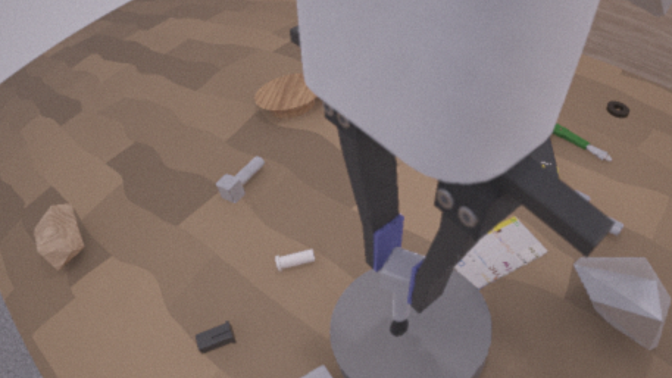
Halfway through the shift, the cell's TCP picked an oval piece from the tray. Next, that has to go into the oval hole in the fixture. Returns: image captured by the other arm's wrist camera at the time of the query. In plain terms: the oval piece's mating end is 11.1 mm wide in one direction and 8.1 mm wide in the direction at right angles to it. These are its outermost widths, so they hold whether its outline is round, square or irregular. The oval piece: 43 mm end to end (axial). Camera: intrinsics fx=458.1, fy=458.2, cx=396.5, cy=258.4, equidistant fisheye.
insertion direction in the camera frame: [0.05, 0.61, 0.79]
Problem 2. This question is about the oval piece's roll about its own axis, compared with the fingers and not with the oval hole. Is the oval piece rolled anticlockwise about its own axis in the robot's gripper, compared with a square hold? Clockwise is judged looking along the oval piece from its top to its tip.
yes
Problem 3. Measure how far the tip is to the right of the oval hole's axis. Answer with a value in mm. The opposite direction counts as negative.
+1
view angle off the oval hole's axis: 30°
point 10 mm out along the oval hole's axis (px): (398, 316)
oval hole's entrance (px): (399, 326)
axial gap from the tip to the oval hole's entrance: 16 mm
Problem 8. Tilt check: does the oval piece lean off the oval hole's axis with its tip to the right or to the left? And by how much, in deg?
left, 4°
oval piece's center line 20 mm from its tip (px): (402, 292)
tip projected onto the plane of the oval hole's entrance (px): (402, 328)
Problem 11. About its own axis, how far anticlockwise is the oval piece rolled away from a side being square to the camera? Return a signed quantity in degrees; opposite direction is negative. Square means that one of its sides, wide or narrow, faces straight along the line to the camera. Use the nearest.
-19
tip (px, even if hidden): (400, 312)
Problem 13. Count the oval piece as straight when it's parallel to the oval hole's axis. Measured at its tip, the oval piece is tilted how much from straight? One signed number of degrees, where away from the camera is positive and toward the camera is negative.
+2°
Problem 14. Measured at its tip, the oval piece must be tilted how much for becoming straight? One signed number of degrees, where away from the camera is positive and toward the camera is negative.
-2°
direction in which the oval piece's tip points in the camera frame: [-0.03, 0.59, 0.81]
